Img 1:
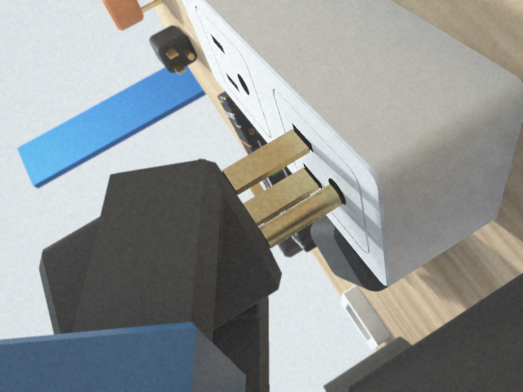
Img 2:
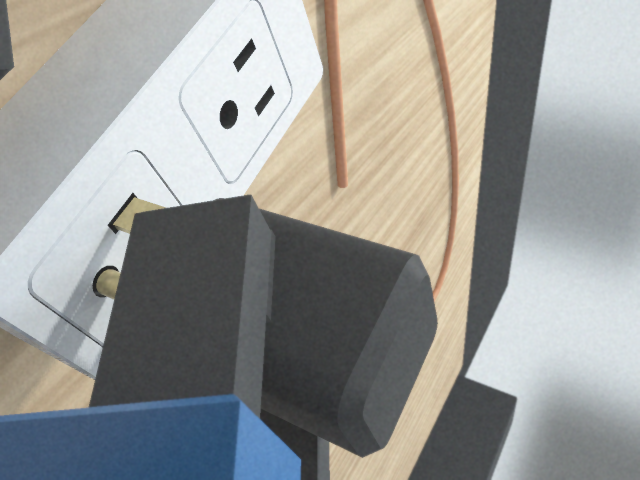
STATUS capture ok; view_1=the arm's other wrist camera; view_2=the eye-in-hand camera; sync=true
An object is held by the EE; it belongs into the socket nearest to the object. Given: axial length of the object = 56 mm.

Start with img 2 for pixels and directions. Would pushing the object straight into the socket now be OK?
Yes. It's lined up and straight, so slide it straight in.

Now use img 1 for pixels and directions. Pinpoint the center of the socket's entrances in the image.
[321, 173]

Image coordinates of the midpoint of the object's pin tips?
[320, 174]

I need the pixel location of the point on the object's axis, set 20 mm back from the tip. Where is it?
[235, 226]

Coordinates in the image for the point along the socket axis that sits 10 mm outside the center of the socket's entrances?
[278, 198]

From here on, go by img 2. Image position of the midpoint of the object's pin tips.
[125, 255]

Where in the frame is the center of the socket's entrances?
[125, 255]

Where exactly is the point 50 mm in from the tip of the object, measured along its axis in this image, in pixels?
[369, 349]

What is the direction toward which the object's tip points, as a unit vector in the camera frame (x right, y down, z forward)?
[-0.85, -0.26, 0.45]

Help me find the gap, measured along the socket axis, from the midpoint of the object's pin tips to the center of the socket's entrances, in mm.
0.2 mm

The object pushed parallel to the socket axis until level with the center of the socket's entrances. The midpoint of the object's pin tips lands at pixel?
[124, 254]

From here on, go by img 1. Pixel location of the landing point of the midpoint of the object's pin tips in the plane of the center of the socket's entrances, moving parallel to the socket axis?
[321, 174]
